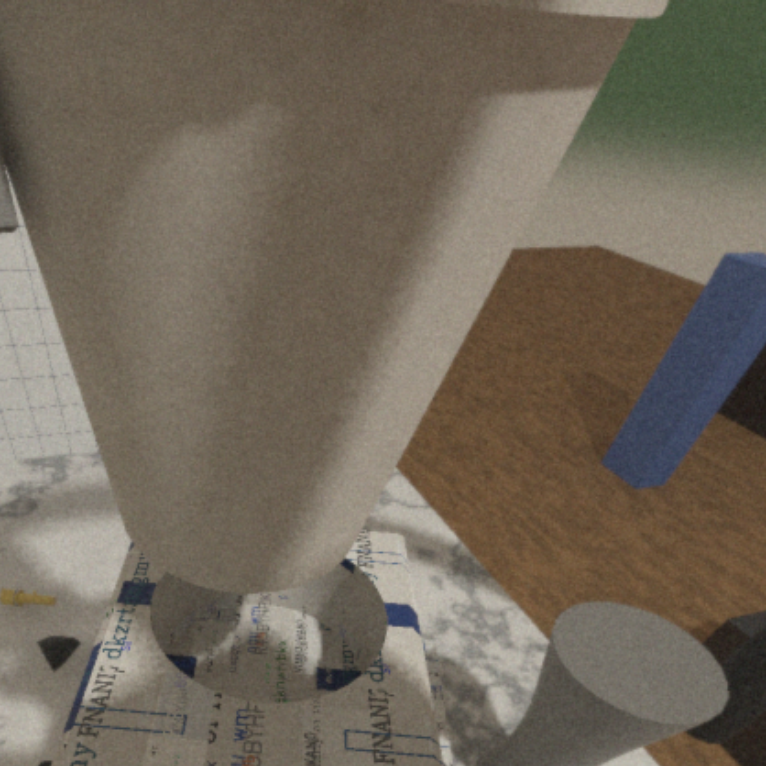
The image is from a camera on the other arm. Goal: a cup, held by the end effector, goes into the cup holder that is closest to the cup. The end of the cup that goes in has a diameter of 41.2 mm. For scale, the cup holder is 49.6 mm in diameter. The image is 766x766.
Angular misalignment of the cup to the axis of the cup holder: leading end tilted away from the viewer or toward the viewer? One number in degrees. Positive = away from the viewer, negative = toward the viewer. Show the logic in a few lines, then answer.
If it were straight, the cup would be seen about 56° from end-on
It's seen about 51° from end-on
Its back end leans 56 - 51 = 5° toward the viewer, so its leading end points away from the viewer
Answer: 5
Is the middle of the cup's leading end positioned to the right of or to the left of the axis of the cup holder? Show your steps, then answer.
Leading end at (241, 505), cup holder at (269, 606)
Gap along the axis ≈ 24.4 mm
Pushed straight in, it lands at (238, 605)
Its miss has a component of 30.8 px to the left
Scale that way ≈ 4.75 px/mm
Offset = 30.8 / 4.75 = 6.5 mm
Answer: Left
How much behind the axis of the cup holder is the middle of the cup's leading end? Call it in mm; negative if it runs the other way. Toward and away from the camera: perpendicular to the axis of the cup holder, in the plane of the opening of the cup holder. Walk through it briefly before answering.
Leading end at (241, 505), cup holder at (269, 606)
Gap along the axis ≈ 24.4 mm
Pushed straight in, it lands at (238, 605)
Its miss has a component of 1.4 px toward the viewer
Scale that way ≈ 3.34 px/mm
Offset = 1.4 / 3.34 = 0.4 mm
Answer: -0.4
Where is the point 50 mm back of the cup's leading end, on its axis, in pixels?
(279, 83)
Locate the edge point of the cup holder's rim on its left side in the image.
(151, 598)
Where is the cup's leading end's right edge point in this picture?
(358, 517)
